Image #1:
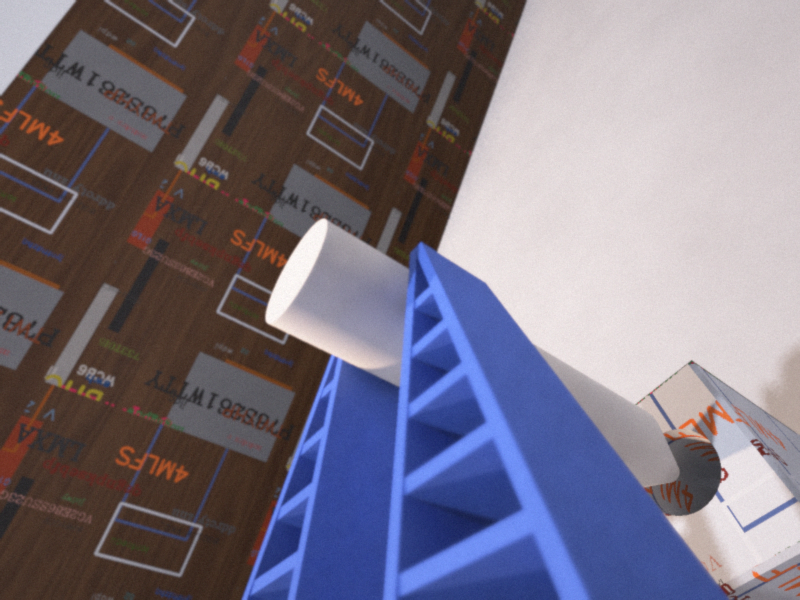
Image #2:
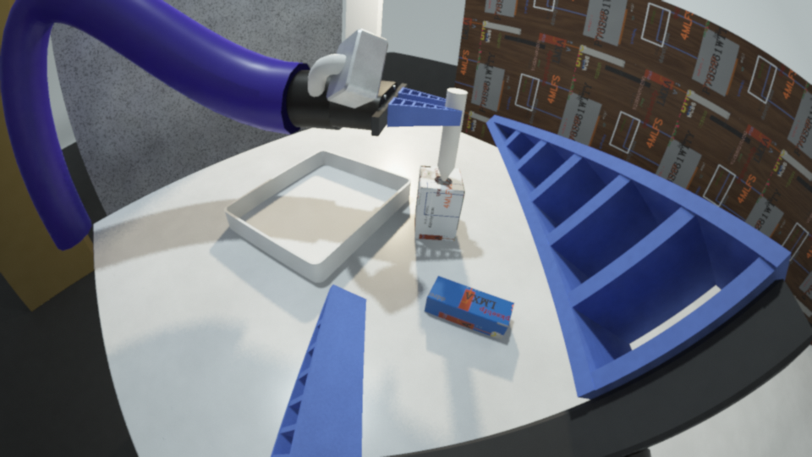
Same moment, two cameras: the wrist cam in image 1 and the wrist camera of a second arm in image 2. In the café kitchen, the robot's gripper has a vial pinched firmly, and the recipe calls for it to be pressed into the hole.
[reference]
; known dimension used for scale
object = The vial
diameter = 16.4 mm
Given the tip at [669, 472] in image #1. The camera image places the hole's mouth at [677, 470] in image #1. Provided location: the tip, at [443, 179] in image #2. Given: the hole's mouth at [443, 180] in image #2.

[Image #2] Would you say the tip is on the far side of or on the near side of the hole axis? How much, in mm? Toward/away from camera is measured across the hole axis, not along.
far side, 1 mm
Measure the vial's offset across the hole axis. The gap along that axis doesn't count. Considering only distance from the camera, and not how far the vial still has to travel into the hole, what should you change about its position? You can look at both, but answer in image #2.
Move it closer to the camera
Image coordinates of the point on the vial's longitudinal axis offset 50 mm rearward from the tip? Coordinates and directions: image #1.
[487, 374]
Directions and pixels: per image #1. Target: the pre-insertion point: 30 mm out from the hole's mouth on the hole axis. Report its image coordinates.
[576, 416]
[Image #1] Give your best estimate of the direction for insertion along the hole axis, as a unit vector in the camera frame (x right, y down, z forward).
[0.80, 0.45, 0.39]
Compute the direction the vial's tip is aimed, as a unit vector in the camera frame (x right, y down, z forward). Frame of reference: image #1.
[0.80, 0.45, 0.39]
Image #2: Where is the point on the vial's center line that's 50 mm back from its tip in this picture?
[451, 130]
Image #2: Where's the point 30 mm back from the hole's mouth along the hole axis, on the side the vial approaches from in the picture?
[447, 152]
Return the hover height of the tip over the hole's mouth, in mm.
0 mm
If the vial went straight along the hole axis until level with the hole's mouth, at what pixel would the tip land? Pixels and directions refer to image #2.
[443, 180]
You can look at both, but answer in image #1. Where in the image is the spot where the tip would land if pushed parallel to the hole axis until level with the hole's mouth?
[670, 472]
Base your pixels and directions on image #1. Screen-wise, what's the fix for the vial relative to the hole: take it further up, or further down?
Take it further up on the screen.
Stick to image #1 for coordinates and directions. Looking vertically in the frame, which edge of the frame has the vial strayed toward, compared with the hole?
The bottom edge
